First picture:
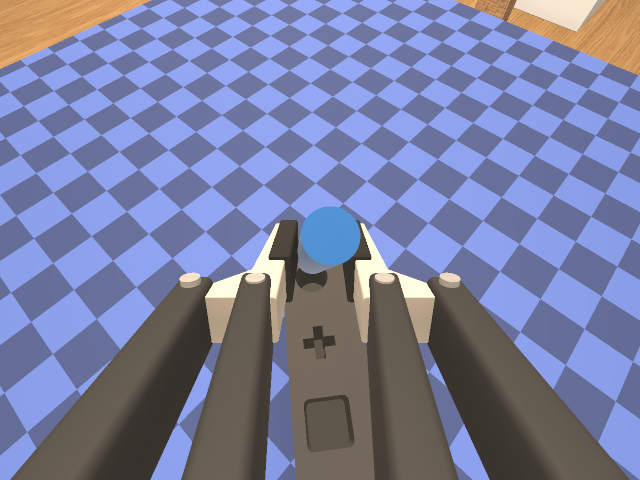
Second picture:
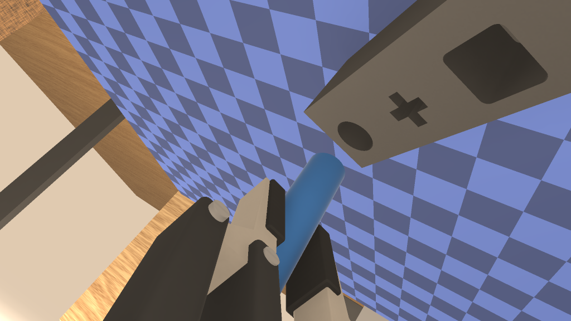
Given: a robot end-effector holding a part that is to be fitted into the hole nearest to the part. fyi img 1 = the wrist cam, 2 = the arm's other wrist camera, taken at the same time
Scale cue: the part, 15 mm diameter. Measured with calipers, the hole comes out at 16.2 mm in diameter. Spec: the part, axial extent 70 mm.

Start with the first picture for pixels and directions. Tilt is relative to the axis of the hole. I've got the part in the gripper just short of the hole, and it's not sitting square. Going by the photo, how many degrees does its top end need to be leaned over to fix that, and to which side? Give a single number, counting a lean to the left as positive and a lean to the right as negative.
4°

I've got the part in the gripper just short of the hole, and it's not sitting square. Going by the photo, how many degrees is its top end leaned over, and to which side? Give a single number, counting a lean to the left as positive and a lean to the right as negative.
-4°

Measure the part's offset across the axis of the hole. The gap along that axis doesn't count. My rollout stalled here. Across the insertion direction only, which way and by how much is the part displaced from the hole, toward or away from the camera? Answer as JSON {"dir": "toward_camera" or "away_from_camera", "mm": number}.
{"dir": "away_from_camera", "mm": 1.6}

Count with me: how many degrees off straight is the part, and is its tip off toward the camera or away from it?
22 degrees, away from the camera.

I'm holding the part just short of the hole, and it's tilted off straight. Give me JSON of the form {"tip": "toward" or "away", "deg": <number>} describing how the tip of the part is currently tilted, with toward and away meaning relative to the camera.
{"tip": "away", "deg": 22}

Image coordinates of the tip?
x=312, y=257

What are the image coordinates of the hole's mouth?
x=311, y=276

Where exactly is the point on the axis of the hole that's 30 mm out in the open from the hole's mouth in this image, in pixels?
x=310, y=249

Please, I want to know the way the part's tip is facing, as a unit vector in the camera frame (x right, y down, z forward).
[-0.09, 0.13, 0.99]

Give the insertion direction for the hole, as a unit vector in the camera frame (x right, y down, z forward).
[0.00, 0.48, 0.88]

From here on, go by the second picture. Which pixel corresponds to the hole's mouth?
x=354, y=136

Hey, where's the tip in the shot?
x=326, y=169

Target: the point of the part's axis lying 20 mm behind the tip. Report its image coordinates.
x=306, y=201

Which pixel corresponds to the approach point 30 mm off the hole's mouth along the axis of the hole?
x=314, y=191

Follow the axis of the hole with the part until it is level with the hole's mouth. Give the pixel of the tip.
x=351, y=135

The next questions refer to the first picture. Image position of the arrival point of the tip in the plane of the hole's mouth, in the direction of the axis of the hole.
x=313, y=273

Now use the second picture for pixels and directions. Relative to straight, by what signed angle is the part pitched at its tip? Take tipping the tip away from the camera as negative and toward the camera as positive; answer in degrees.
-22°

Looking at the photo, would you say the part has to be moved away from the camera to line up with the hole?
No

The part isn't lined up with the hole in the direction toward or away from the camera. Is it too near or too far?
Too far
